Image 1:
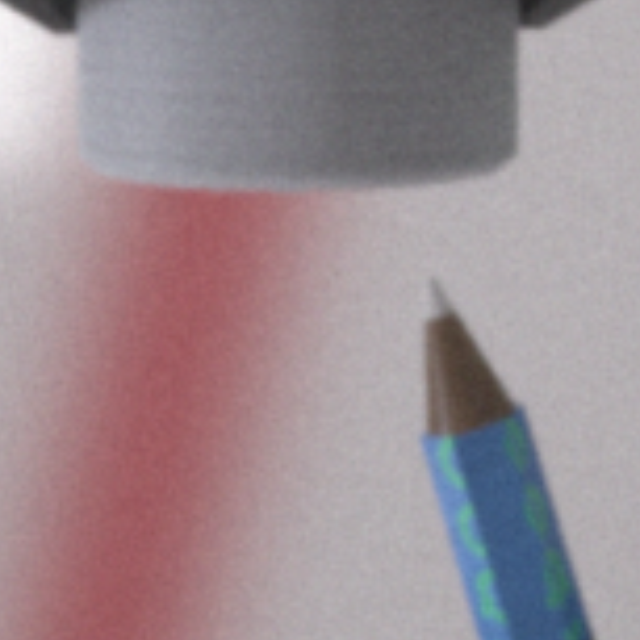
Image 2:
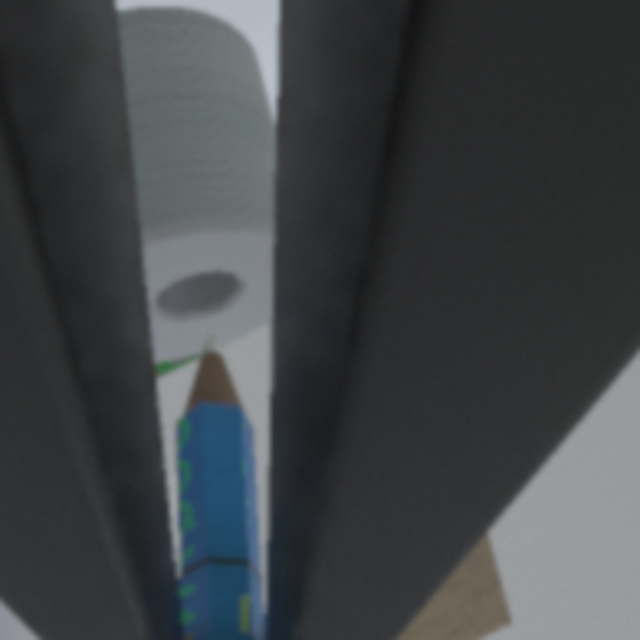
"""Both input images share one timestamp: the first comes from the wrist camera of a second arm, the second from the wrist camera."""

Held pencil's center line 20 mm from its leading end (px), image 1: x=493, y=494
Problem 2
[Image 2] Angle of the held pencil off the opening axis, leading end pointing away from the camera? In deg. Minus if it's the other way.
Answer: +15
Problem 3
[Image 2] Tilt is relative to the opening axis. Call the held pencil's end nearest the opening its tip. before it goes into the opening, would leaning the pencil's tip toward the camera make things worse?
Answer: no
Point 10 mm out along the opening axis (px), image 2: x=215, y=363
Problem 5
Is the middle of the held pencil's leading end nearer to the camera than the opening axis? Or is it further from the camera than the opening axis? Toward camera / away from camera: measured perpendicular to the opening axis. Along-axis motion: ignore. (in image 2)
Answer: Nearer
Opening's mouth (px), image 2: x=198, y=297
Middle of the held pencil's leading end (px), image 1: x=429, y=279
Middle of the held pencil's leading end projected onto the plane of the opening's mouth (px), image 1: x=428, y=152
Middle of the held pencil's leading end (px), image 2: x=210, y=336
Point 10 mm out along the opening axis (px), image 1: x=297, y=267
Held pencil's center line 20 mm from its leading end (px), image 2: x=216, y=472
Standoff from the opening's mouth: 11.7 mm
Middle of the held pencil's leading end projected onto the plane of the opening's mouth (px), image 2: x=190, y=253
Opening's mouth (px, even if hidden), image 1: x=296, y=156
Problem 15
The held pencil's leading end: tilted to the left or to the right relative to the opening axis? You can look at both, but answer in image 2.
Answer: Right
